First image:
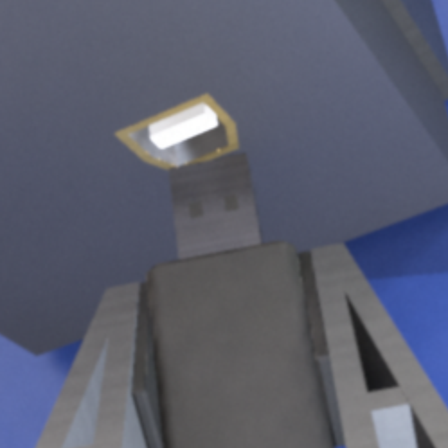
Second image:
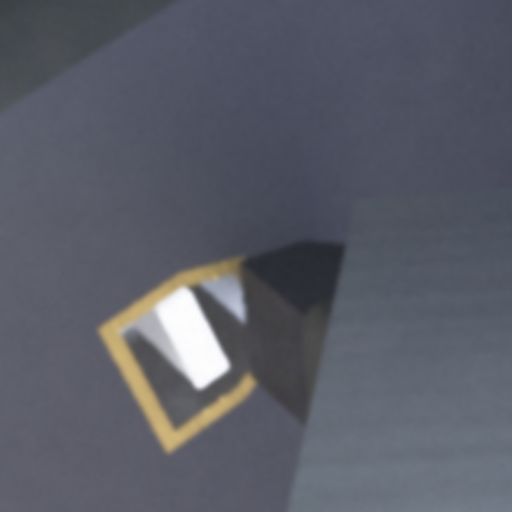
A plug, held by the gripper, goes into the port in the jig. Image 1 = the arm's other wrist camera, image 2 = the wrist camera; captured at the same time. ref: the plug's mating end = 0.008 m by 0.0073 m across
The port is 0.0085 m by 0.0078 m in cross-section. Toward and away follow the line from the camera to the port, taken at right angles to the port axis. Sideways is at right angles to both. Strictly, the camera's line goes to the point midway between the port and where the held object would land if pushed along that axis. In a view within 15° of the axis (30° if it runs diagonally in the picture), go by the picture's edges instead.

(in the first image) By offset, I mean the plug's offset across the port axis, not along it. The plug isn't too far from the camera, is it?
Yes, it is.
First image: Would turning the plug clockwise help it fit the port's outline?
No.
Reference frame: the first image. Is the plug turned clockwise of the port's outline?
Yes.
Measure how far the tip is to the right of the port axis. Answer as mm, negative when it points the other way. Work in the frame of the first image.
2.3
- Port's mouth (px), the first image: [184, 137]
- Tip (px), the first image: [212, 178]
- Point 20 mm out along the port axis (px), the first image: [207, 315]
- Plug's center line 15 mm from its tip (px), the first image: [231, 307]
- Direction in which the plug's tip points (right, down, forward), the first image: [-0.13, -0.80, 0.58]
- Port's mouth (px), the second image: [200, 345]
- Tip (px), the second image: [295, 300]
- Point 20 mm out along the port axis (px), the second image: [366, 497]
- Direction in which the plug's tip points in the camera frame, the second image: [-0.55, -0.32, 0.78]
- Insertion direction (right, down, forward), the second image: [-0.55, -0.32, 0.78]
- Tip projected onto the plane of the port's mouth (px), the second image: [284, 291]
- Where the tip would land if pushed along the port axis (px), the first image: [211, 167]
